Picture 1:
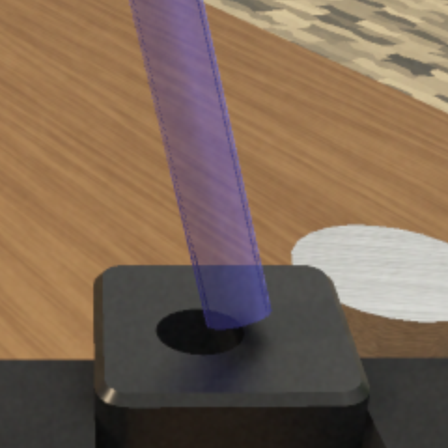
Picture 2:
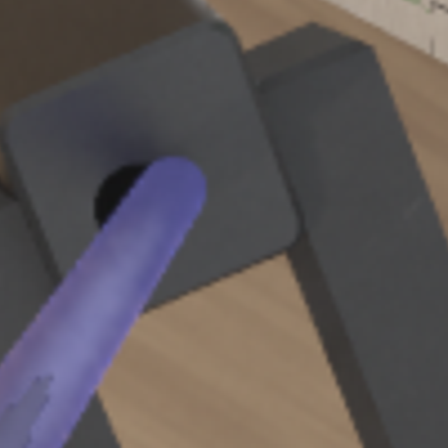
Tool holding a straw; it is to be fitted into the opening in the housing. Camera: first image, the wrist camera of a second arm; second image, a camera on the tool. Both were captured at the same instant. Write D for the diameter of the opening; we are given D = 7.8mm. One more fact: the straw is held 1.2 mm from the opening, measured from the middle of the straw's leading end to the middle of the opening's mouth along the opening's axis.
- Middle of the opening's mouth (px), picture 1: (200, 331)
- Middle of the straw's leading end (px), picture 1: (238, 317)
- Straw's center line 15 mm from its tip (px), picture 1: (200, 150)
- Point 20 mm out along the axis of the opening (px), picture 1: (211, 115)
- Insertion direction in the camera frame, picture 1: [-0.02, 0.83, 0.55]
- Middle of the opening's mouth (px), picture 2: (136, 204)
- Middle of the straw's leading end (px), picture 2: (173, 189)
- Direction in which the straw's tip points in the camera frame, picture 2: [0.26, -0.24, 0.94]
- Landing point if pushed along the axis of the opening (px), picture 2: (170, 185)
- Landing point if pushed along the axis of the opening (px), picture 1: (238, 328)

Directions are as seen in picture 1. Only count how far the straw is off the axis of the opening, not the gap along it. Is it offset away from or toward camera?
Away

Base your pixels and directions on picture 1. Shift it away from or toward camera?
Toward

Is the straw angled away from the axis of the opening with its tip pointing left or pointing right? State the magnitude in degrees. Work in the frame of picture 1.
16° right

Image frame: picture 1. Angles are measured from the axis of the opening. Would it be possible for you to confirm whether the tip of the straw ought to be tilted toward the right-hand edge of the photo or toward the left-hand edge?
It ought to be tilted toward the left-hand edge.

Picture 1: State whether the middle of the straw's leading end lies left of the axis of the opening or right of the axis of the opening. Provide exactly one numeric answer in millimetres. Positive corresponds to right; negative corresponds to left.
+3.3

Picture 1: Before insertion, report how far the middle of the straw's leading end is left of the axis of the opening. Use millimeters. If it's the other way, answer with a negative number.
-3.3

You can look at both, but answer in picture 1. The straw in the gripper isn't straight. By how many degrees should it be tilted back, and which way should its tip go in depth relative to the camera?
14°, tip away from the camera
